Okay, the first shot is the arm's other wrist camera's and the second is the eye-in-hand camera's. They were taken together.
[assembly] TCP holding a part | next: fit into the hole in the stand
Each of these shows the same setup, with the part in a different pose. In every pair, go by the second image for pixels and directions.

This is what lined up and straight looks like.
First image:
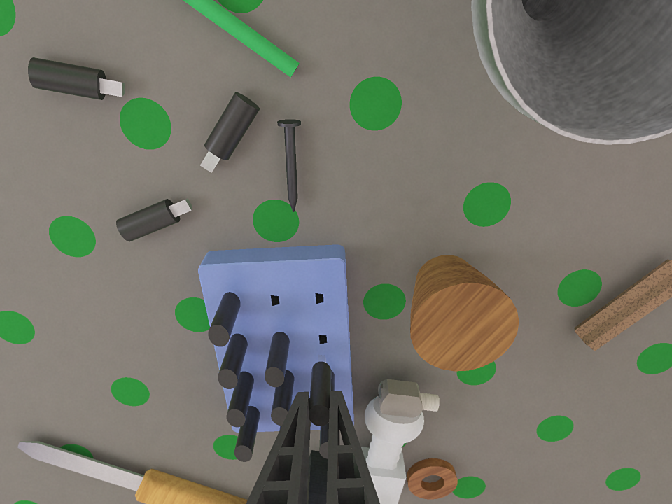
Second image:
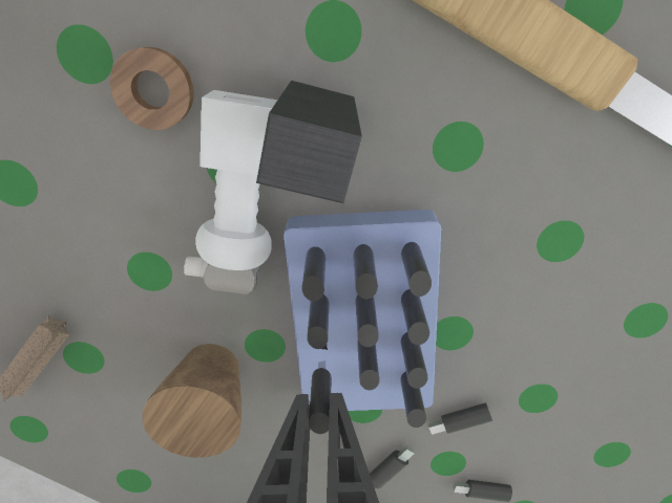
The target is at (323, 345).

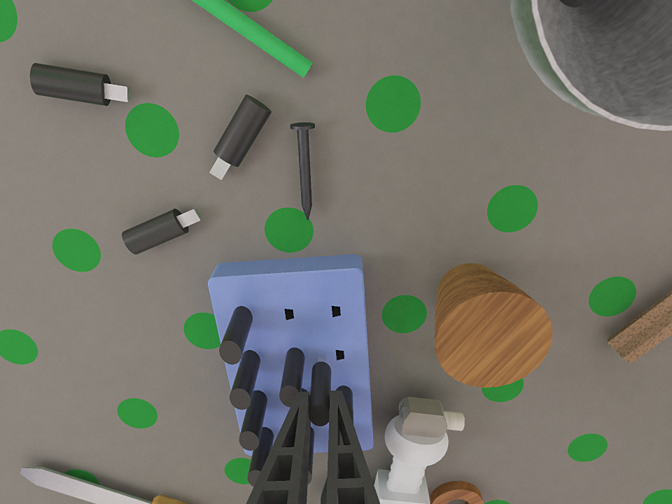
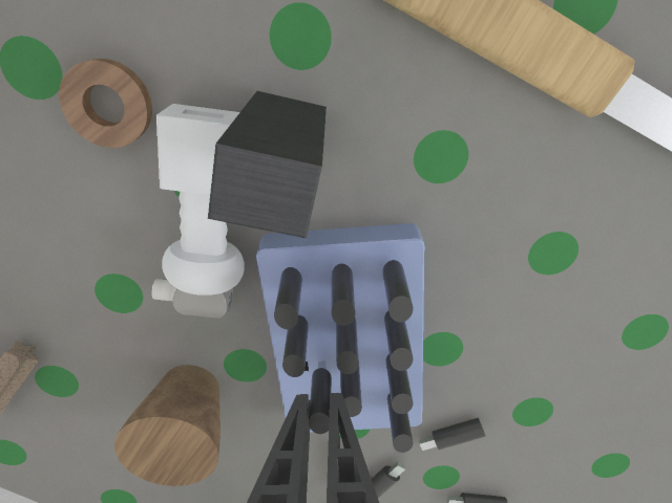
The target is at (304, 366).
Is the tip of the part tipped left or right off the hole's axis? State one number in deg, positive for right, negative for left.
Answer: 0.5
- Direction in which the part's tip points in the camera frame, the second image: [0.00, -0.45, 0.89]
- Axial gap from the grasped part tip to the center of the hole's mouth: 1 mm

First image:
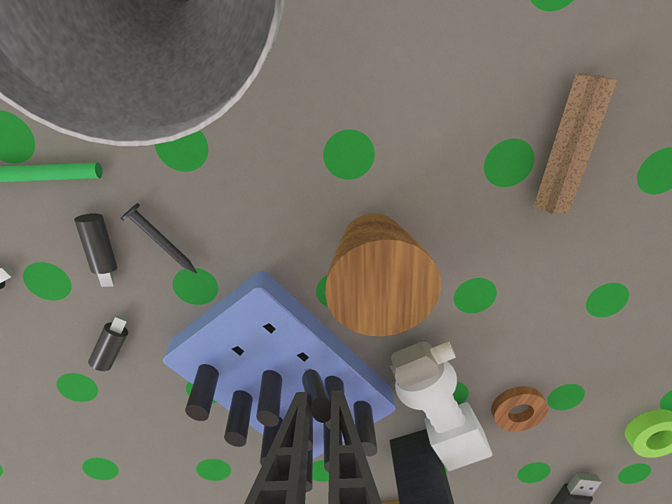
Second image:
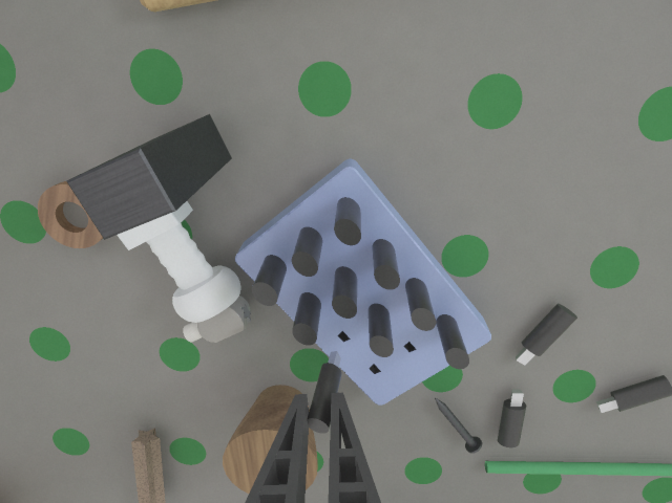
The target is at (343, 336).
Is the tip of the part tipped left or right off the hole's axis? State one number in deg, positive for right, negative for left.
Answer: 8.8
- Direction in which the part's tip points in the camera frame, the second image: [0.21, -0.67, 0.71]
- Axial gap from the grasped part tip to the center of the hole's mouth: 10 mm
